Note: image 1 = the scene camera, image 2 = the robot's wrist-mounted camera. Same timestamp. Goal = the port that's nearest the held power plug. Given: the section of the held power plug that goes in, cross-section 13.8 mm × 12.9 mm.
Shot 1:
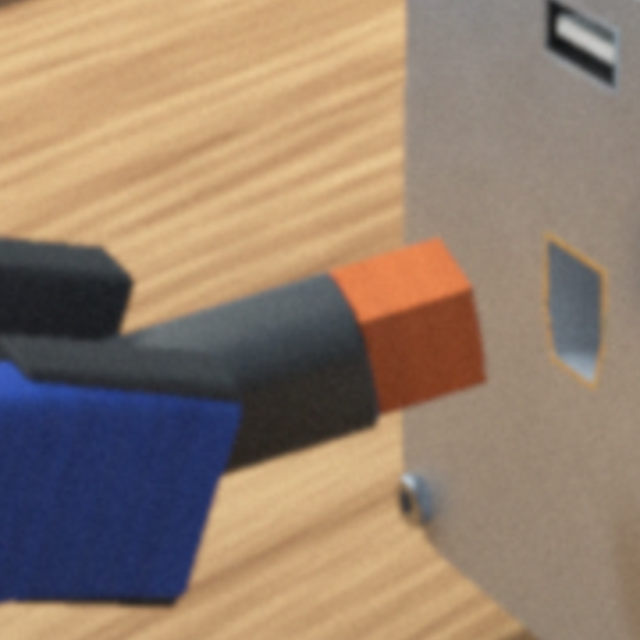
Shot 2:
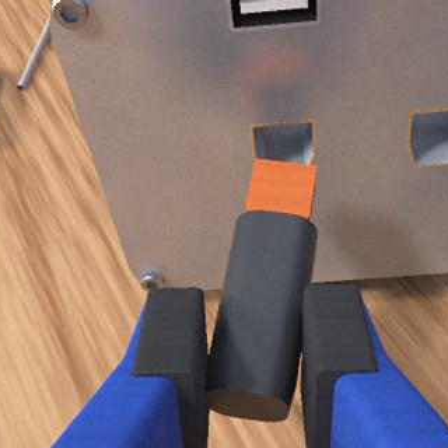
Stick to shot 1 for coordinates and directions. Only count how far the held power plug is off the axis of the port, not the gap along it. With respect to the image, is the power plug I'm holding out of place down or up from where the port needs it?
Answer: up

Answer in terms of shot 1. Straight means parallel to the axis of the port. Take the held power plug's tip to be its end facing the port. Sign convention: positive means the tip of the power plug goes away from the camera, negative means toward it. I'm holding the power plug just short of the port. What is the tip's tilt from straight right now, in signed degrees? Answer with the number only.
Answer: -15

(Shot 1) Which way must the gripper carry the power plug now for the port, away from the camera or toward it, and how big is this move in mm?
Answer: Away from the camera, 1 mm.

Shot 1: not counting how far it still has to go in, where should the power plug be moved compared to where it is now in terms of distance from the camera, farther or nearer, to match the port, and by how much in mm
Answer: farther, 1 mm

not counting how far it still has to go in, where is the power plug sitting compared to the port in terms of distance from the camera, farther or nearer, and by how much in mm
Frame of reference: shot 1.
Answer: nearer, 1 mm

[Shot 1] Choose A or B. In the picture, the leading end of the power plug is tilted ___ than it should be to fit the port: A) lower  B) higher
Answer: B

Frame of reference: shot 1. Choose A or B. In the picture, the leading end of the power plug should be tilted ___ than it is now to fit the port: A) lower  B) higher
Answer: A

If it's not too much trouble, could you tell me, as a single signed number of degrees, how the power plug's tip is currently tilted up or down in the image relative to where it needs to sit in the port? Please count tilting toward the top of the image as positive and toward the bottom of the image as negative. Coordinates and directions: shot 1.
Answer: +6°
